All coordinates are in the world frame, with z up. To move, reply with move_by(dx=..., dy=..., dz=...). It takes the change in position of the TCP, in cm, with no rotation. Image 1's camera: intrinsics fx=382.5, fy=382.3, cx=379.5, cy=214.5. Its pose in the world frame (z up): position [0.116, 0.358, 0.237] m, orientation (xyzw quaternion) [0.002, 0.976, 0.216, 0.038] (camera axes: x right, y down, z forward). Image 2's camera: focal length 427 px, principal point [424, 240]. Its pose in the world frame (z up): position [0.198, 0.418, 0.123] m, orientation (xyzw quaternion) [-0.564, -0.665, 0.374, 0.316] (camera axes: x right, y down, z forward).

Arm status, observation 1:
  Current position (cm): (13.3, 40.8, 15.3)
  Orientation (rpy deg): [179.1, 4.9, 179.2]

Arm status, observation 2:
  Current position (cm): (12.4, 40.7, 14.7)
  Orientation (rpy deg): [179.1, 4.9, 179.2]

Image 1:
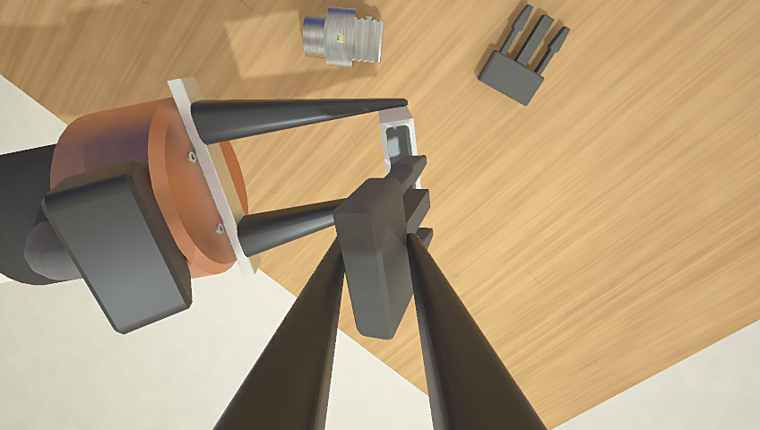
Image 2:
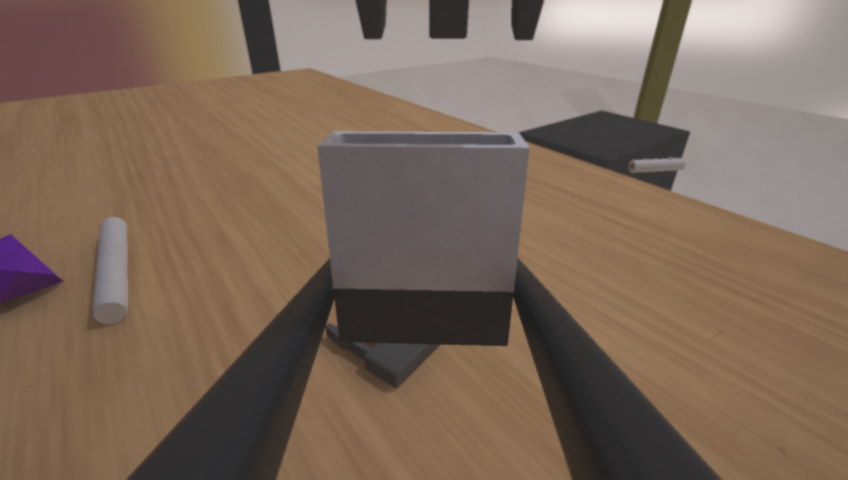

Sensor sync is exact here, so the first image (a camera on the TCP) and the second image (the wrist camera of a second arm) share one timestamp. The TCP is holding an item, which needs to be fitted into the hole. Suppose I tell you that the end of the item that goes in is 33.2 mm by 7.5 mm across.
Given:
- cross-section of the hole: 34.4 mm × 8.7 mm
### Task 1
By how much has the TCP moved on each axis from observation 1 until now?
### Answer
(-0.9, -0.1, -0.6)
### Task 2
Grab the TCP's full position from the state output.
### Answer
(12.4, 40.7, 14.7)
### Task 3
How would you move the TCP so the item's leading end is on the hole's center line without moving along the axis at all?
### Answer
move_by(dx=0.5, dy=-0.4, dz=0.0)
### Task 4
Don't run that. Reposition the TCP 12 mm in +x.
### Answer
move_by(dx=1.2, dy=0.0, dz=0.0)
